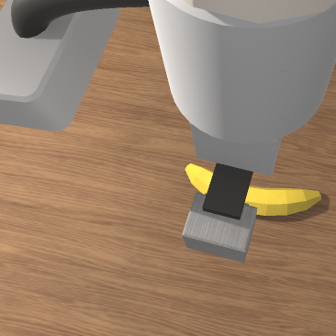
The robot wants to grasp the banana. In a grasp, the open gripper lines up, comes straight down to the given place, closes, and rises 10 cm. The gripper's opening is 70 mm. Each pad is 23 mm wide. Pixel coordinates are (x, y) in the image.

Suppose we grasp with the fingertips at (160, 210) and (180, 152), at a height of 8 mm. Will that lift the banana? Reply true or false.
false
